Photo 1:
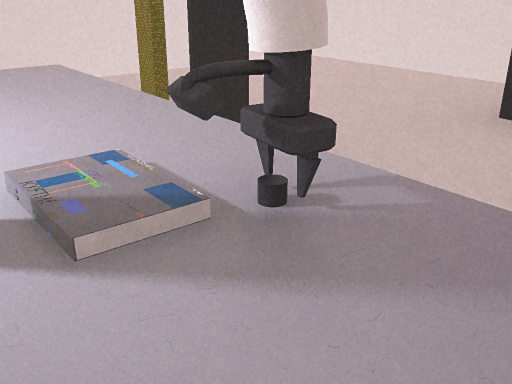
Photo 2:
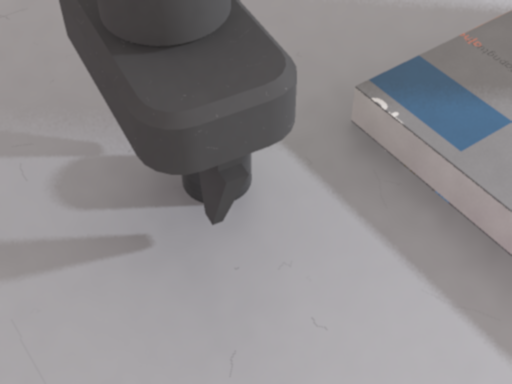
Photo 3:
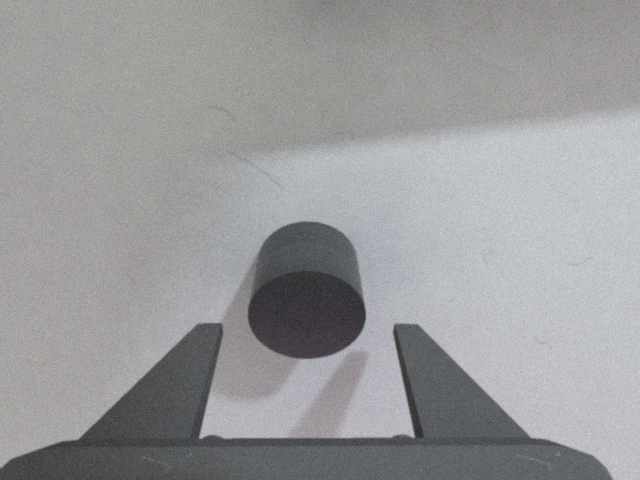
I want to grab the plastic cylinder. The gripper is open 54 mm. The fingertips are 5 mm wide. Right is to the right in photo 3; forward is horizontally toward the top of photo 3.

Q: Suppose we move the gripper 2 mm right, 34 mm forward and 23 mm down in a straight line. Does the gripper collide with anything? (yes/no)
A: yes
